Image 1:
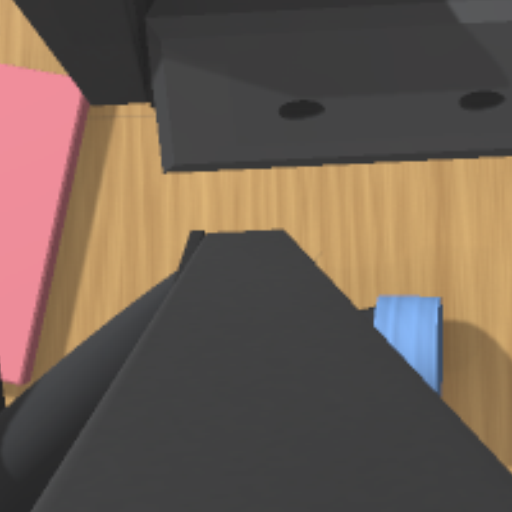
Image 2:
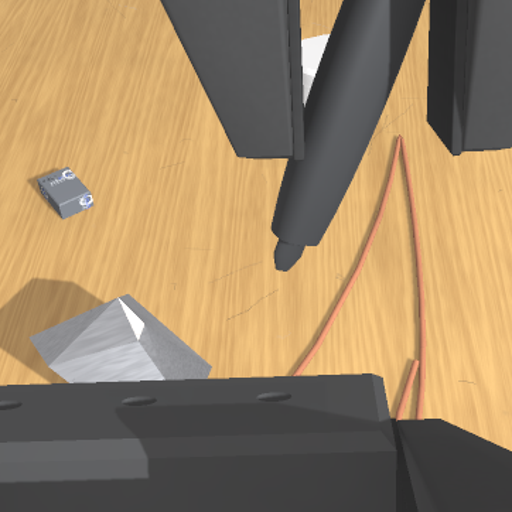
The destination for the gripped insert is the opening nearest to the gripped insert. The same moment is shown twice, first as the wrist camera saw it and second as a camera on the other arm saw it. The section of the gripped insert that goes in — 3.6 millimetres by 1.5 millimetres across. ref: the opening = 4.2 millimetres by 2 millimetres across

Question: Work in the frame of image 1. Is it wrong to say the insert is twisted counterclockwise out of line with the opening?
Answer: No
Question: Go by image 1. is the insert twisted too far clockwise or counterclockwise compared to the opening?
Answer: counterclockwise
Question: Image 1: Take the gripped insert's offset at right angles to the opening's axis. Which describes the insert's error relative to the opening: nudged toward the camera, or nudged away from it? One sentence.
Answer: It's nudged away from the camera.
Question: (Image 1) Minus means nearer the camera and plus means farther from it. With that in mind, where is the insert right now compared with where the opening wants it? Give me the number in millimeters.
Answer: +4.7 mm
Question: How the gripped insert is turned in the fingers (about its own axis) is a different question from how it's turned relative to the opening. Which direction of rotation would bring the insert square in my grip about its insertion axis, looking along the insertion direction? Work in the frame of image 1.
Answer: Clockwise
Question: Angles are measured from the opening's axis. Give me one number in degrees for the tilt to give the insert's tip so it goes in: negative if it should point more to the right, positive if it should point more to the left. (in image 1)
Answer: +21.8°
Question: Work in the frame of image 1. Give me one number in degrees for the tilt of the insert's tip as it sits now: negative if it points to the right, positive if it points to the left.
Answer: -21.8°
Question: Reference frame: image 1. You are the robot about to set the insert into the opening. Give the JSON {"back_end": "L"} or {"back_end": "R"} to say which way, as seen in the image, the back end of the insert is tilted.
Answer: {"back_end": "L"}
